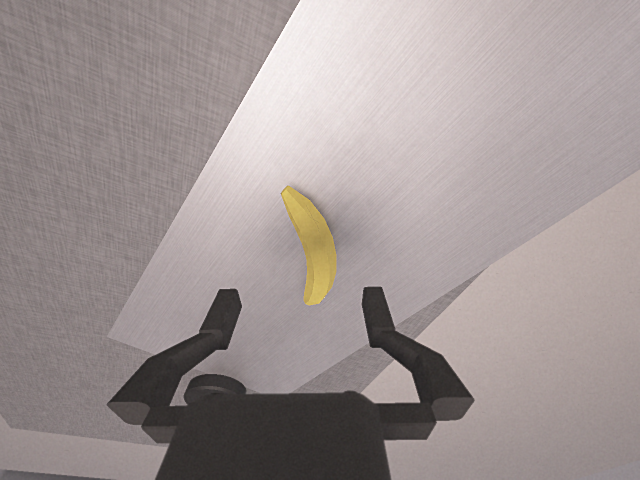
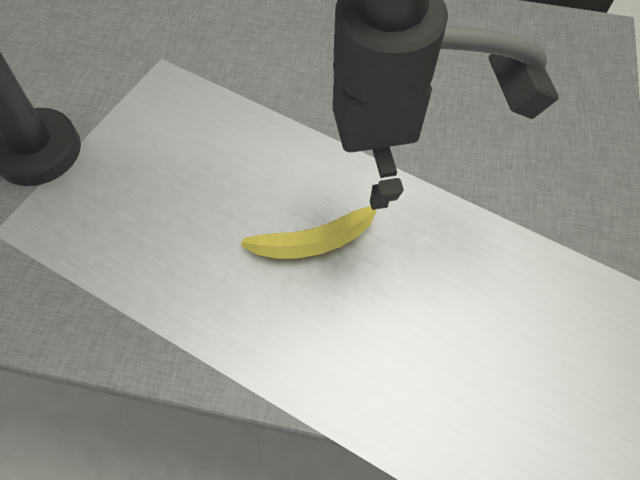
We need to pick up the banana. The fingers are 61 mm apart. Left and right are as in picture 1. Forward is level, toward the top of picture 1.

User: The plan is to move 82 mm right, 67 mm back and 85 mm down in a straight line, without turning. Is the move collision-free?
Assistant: Yes.
